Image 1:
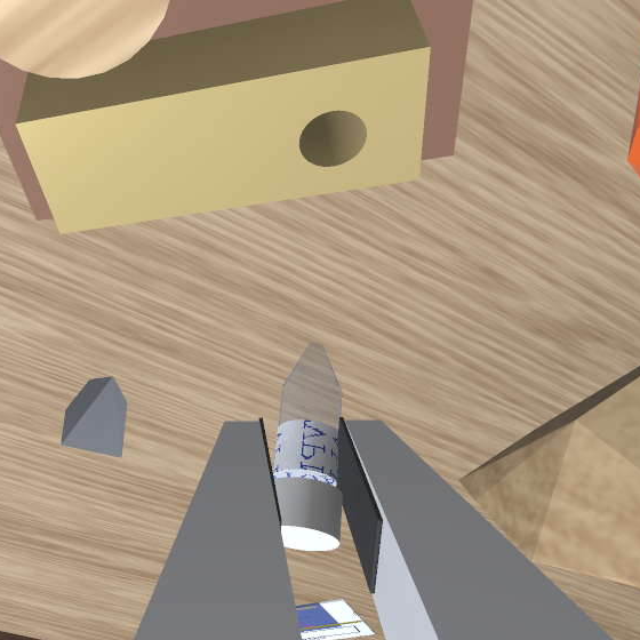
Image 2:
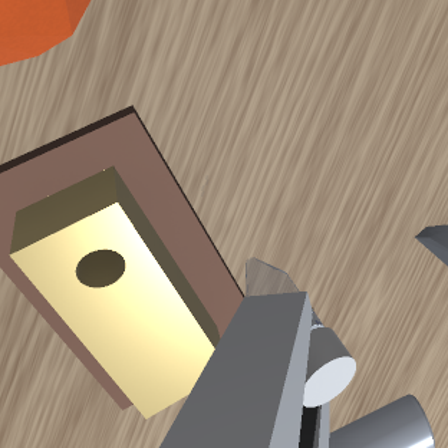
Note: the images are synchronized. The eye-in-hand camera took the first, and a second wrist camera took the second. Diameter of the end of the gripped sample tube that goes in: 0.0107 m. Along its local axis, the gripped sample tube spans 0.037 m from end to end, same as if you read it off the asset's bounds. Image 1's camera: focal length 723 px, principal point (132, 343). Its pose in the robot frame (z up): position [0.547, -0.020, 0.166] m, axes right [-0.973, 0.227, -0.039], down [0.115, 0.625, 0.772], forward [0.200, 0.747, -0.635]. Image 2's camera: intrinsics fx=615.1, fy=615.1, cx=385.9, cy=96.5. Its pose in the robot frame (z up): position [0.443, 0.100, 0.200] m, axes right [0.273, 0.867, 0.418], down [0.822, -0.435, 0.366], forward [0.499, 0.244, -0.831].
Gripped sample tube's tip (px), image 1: (315, 345)
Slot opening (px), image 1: (332, 139)
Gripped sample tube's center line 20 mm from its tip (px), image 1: (307, 442)
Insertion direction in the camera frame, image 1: [0.04, -0.77, 0.63]
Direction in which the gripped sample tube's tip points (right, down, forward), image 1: [0.20, -0.85, 0.49]
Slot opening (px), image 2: (101, 268)
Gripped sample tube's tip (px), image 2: (250, 261)
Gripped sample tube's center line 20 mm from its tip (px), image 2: (289, 320)
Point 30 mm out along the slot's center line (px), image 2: (105, 356)
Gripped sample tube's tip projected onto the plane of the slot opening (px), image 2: (234, 221)
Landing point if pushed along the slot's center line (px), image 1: (305, 278)

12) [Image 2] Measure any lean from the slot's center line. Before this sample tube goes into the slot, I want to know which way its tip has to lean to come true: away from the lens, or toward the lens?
Away from the lens

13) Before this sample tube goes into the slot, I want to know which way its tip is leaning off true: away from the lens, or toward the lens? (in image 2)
Toward the lens

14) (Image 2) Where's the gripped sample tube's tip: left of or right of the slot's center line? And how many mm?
33 mm right

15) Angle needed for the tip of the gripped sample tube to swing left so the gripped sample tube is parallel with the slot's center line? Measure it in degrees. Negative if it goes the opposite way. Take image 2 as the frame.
-9.9

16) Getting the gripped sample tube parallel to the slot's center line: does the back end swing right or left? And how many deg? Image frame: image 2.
9.9° left

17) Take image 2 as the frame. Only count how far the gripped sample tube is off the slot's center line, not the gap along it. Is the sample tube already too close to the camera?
Yes

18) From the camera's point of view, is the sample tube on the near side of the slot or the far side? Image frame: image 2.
The near side.
